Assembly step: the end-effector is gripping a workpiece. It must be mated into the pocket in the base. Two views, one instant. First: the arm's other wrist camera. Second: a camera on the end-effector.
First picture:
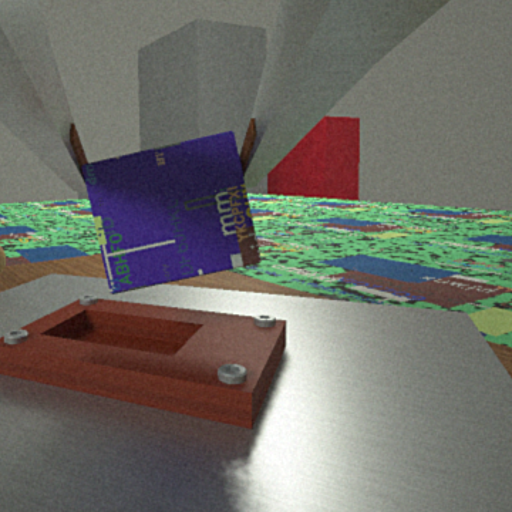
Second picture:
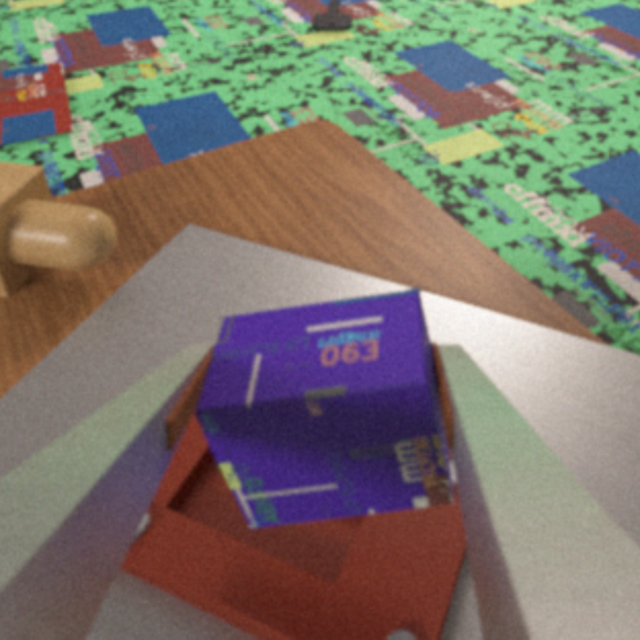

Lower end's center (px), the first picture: (183, 270)
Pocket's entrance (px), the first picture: (123, 329)
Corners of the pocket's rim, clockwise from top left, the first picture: (39, 334), (85, 309), (203, 324), (173, 356)
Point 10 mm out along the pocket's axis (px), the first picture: (122, 296)
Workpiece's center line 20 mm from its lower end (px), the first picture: (168, 201)
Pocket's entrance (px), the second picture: (276, 491)
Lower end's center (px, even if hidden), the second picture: (354, 463)
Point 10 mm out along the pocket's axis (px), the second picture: (272, 464)
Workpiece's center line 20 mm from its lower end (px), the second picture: (332, 398)
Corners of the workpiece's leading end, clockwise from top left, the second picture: (271, 429), (442, 406), (451, 502), (255, 527)
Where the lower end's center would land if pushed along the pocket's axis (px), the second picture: (355, 513)
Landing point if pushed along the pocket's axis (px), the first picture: (185, 335)

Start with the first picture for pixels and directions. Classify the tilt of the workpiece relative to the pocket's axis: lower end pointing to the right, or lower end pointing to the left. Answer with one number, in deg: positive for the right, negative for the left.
11

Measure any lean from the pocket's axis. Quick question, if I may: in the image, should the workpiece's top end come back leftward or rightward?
It should come back 11° rightward.

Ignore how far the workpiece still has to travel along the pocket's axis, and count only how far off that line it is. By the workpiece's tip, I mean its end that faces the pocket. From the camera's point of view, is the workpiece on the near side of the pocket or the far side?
The near side.

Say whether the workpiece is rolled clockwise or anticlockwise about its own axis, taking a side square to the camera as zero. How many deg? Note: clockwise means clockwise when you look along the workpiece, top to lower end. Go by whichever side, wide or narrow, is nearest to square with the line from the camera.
0 deg

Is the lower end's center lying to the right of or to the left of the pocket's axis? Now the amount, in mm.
Right, 18.0 mm

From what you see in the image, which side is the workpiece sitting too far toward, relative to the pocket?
The right

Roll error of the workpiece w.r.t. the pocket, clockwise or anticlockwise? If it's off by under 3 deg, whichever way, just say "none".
Anticlockwise

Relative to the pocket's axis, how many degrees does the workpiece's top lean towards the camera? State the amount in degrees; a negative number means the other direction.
-2

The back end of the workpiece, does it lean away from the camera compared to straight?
Yes

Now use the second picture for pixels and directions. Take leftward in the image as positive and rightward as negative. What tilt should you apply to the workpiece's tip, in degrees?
11°

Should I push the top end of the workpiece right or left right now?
Right
